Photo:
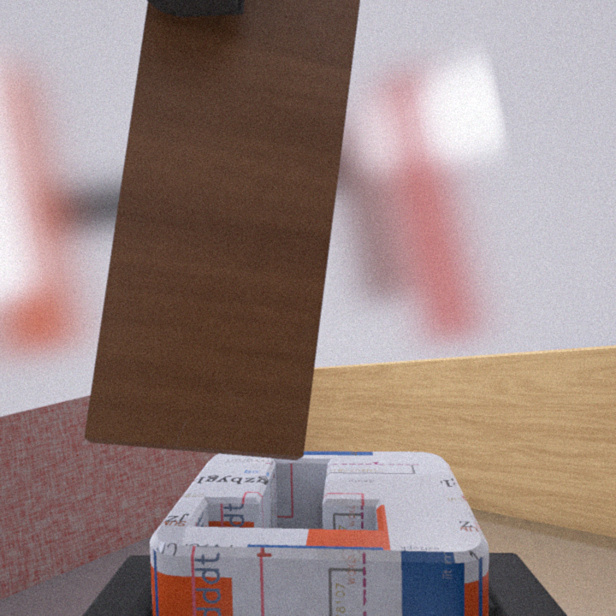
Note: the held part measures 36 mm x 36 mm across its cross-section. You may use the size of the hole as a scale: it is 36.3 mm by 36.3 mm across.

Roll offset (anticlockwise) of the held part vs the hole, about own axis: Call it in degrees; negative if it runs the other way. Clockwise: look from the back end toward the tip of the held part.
14
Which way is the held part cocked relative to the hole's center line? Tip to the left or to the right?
Left
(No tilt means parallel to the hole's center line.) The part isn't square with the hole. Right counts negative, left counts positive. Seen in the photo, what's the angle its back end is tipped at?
-9°
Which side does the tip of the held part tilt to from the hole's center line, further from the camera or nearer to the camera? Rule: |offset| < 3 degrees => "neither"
Nearer
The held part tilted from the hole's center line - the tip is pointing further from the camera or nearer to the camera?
Nearer
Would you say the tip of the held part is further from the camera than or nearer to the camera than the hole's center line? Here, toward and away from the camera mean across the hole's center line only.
Nearer
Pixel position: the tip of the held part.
(200, 431)
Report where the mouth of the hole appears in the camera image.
(293, 487)
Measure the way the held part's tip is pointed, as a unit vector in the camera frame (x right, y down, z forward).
[-0.12, 0.99, -0.05]
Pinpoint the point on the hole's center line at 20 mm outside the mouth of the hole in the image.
(291, 400)
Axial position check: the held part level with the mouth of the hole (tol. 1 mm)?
No
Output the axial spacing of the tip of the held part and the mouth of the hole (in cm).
1.74 cm
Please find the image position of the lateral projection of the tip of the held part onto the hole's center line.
(292, 412)
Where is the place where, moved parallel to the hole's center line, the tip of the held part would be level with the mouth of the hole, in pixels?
(203, 516)
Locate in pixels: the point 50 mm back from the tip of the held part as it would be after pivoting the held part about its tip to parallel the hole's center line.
(191, 177)
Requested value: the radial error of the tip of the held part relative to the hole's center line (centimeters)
2.23 cm
